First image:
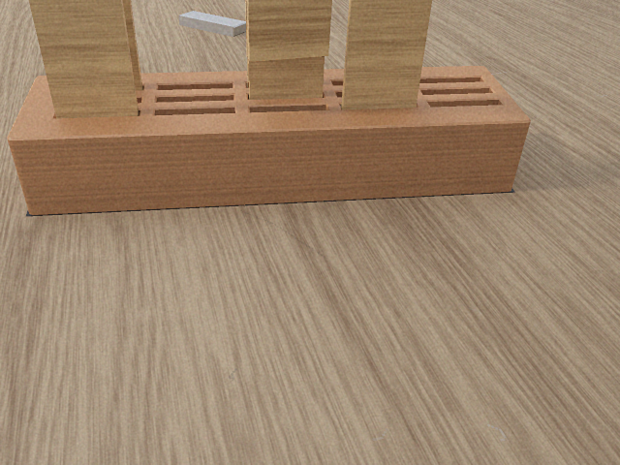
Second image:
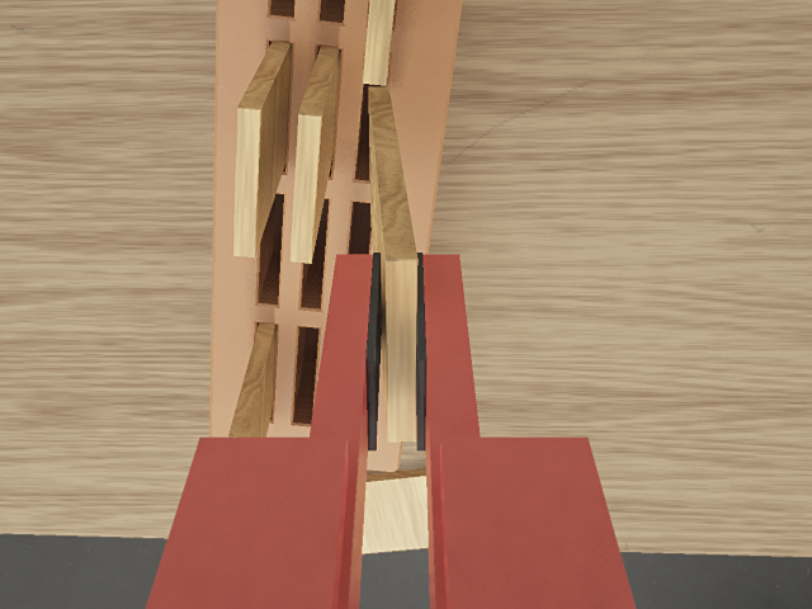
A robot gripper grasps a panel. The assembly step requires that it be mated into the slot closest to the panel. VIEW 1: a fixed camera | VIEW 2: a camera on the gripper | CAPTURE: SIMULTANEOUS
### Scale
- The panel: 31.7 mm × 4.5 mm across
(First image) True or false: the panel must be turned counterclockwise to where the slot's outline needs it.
False
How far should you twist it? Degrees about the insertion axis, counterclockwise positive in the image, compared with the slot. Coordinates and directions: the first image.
-6
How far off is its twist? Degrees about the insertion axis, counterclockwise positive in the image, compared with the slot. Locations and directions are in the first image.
+6
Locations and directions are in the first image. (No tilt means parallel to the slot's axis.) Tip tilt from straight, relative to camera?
4° away from the camera.
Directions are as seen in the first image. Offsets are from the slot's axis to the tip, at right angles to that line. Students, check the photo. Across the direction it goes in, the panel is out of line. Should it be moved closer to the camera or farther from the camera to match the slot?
Farther
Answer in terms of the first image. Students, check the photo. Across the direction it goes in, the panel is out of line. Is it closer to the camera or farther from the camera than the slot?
Closer
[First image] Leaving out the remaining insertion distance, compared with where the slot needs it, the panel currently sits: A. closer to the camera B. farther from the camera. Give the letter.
A
